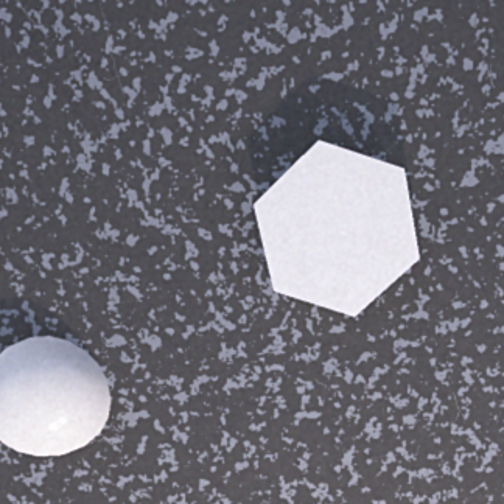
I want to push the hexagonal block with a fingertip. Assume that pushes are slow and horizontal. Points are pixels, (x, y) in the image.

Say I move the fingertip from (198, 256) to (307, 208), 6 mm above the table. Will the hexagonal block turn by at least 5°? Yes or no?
Yes
